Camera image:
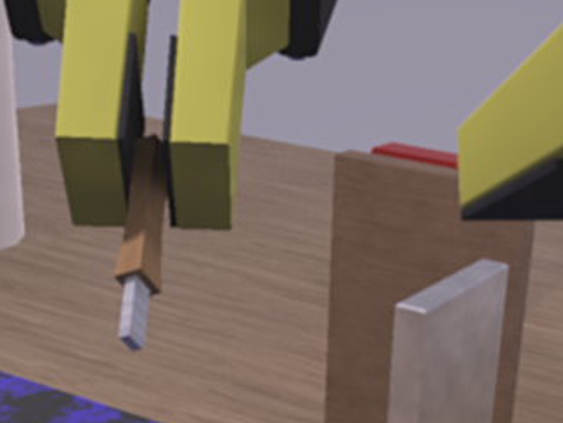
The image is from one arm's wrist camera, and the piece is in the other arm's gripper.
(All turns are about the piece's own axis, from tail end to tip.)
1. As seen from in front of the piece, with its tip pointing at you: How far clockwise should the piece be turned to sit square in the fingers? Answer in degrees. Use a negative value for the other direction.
27
